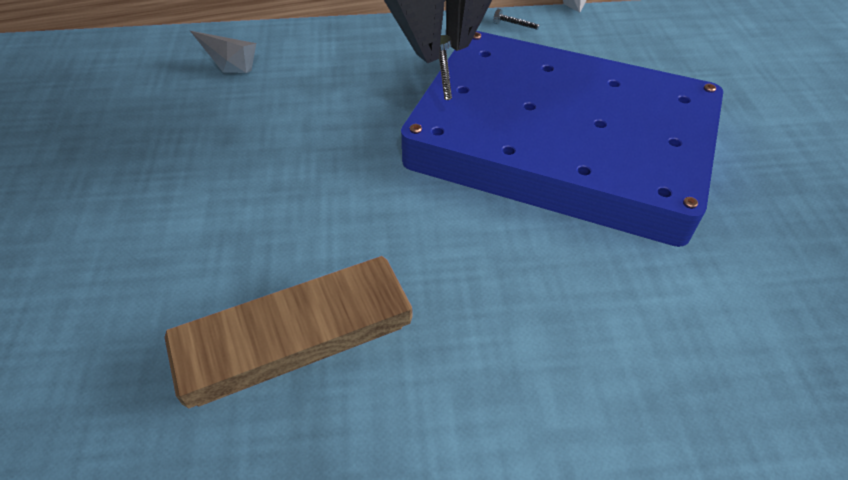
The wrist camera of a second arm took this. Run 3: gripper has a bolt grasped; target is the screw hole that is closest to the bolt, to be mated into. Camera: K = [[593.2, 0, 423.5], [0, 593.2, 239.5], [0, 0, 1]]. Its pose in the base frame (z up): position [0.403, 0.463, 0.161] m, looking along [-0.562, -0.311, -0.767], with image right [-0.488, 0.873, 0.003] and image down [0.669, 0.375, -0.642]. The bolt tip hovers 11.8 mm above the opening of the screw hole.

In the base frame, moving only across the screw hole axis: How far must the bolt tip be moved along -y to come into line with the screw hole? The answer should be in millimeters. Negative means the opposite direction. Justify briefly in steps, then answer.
Move right ≈ -3.5 mm, along [-0.45, 0.89, 0.00]
Move farther from the camera ≈ -4.4 mm, along [-0.89, -0.45, 0.00]
y: -3.5 × 0.89 + -4.4 × -0.45 = -1.1 mm
=> 1.1
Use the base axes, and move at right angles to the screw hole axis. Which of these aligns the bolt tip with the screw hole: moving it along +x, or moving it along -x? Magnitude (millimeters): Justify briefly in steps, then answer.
Move right ≈ -3.5 mm, along [-0.45, 0.89, 0.00]
Move farther from the camera ≈ -4.4 mm, along [-0.89, -0.45, 0.00]
x: -3.5 × -0.45 + -4.4 × -0.89 = 5.5 mm
=> +x, 5.5 mm
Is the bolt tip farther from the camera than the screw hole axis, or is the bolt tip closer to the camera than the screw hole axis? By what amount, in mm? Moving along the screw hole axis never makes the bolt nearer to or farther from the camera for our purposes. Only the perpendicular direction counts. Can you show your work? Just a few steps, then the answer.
Tip at (448, 98), screw hole at (437, 131)
Gap along the axis ≈ 11.8 mm
Pushed straight in, it lands at (447, 123)
Its miss has a component of 7.4 px farther from the camera
Scale that way ≈ 1.7 px/mm
Offset = 7.4 / 1.7 = 4.4 mm
=> farther, 4.4 mm
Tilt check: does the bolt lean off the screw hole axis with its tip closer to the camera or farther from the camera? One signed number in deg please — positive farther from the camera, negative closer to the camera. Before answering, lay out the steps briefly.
Tip at (448, 98)
20 mm back along its center line: (441, 47)
If it were straight, that would be at (450, 50)
The difference has a component of 2.8 px farther from the camera
At about 1.64 px/mm, that's 2.8 / 1.64 = 1.7 mm
Its back end leans asin(1.7 / 20) = 5° that way, so its tip points closer to the camera
=> -5
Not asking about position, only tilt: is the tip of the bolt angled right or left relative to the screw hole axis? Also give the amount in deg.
right, 8°
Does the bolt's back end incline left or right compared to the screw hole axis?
left
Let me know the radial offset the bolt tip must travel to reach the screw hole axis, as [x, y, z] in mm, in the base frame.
[5.5, -1.1, 0.0]
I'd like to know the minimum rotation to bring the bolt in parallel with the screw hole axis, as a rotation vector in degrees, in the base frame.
[-10, 1, 0]
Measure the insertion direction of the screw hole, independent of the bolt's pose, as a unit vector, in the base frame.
[0.00, 0.00, -1.00]
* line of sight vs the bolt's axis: 59°
